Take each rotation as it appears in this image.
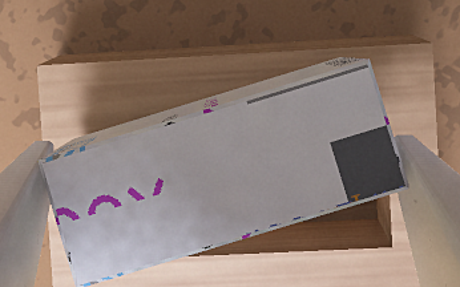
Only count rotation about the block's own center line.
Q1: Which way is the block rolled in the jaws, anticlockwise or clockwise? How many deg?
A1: 16° anticlockwise
